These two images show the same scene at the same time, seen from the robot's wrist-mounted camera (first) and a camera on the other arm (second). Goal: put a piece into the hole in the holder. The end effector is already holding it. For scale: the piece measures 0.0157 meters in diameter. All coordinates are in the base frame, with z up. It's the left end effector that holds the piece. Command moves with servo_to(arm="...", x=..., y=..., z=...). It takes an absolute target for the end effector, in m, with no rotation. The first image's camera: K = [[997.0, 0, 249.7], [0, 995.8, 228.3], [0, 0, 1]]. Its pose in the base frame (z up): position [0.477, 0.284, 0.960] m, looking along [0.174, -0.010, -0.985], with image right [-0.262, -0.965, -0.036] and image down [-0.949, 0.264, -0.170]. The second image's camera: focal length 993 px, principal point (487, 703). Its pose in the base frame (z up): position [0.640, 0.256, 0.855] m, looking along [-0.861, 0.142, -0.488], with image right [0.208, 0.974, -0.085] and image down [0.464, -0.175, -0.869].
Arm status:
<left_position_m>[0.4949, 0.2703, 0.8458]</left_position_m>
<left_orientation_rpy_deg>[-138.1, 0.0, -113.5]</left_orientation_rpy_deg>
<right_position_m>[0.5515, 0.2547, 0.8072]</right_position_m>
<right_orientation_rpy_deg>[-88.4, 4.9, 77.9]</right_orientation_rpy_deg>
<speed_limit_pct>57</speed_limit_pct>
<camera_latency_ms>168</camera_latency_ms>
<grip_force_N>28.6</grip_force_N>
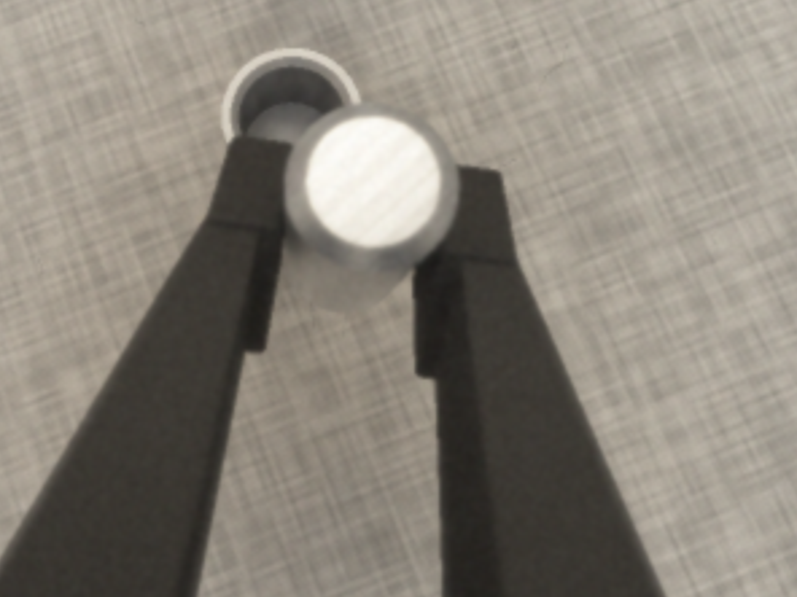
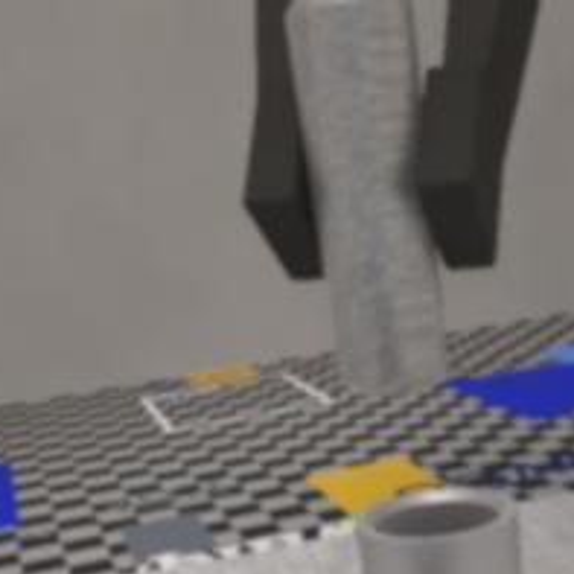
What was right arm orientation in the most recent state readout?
[-88.4, 4.9, 77.9]
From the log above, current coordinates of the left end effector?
[0.4949, 0.2703, 0.8458]
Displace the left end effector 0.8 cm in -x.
servo_to(arm="left", x=0.4869, y=0.2703, z=0.8458)
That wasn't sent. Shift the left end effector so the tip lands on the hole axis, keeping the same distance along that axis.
servo_to(arm="left", x=0.5191, y=0.2708, z=0.8458)
